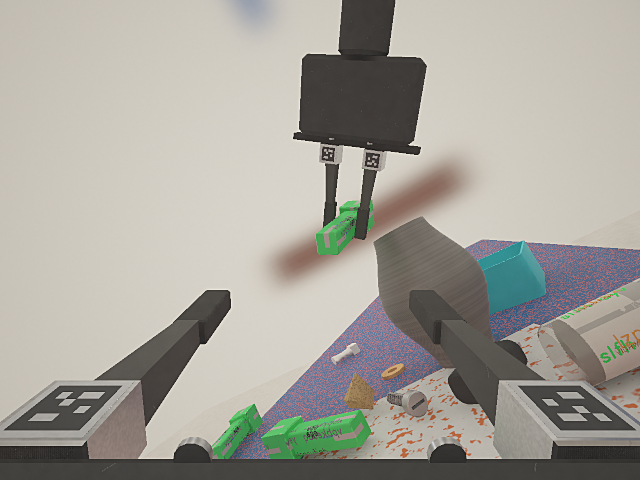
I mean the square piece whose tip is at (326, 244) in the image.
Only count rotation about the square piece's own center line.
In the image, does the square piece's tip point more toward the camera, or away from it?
Toward
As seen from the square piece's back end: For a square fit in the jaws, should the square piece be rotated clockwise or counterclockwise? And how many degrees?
Counterclockwise, 13 degrees
